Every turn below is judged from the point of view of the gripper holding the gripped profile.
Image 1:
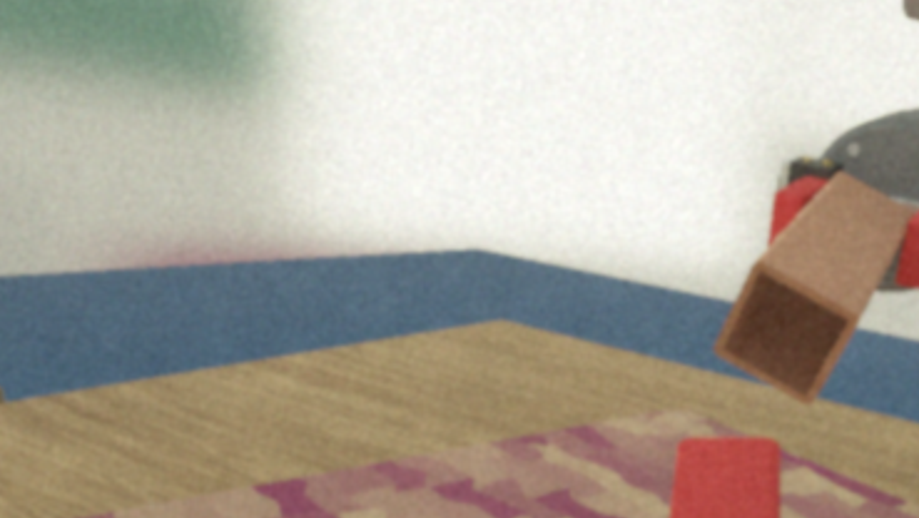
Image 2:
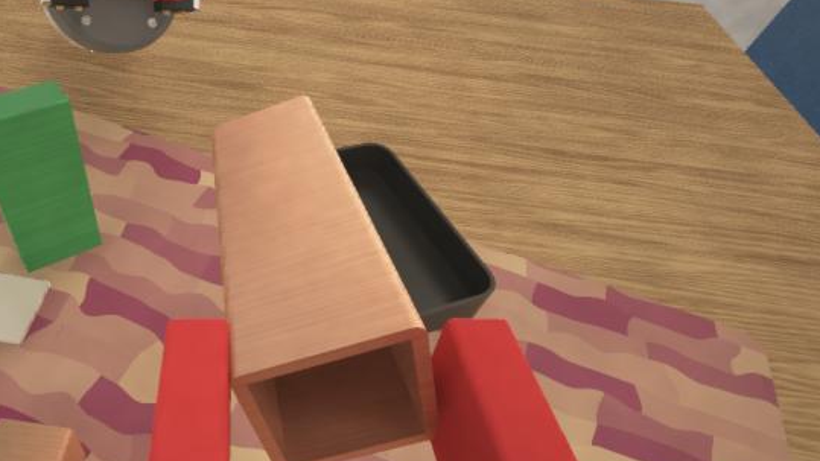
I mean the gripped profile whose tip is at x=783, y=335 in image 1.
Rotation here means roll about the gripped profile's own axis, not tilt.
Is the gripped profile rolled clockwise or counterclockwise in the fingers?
Counterclockwise
